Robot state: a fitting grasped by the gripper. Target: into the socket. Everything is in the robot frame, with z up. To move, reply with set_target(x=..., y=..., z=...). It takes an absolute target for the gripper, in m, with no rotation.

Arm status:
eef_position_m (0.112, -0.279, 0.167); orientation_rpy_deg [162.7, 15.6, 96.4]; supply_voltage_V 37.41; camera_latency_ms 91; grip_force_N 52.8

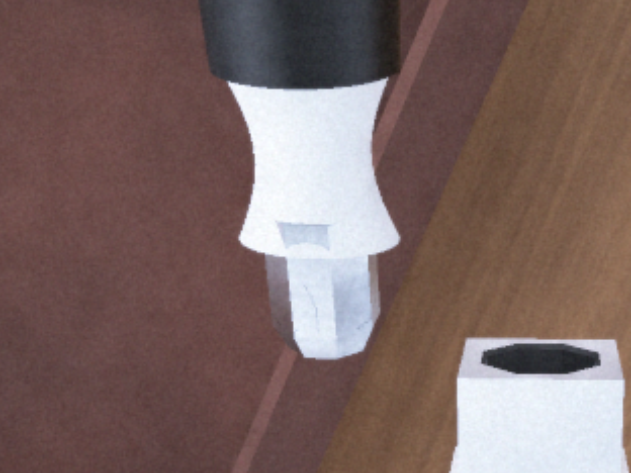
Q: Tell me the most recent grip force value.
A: 52.8 N
